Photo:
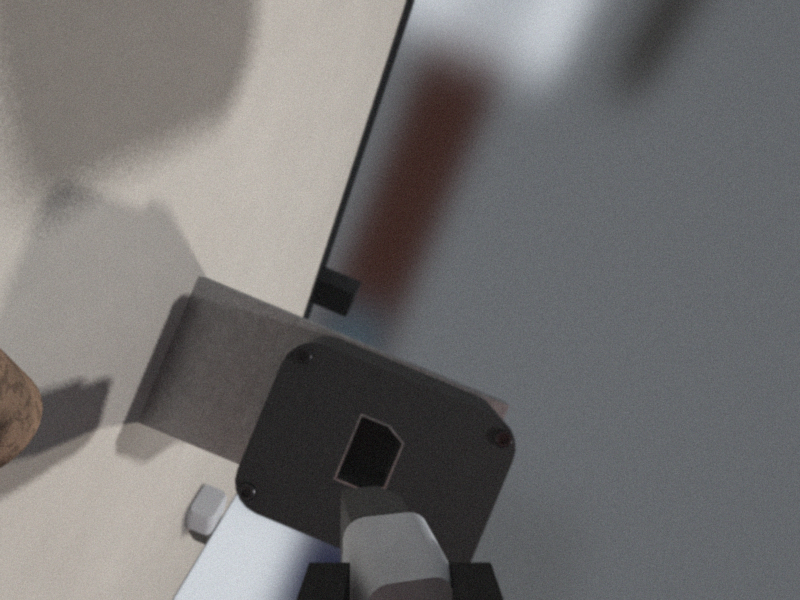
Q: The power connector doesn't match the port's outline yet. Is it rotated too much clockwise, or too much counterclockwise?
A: It's rotated too much counterclockwise.
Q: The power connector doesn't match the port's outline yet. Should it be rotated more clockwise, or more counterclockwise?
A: It should be rotated more clockwise.
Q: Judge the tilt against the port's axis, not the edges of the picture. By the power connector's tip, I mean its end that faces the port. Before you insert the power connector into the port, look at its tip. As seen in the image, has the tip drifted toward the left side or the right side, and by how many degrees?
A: The left side, 15 degrees
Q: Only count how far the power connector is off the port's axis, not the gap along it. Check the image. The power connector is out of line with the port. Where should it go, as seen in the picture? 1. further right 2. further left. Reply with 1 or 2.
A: 2
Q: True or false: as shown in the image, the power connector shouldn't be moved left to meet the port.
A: False
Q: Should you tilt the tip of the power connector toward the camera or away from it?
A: away
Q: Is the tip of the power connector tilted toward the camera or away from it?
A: toward
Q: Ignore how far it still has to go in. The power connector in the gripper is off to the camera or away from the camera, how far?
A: Away from the camera, 5 mm.
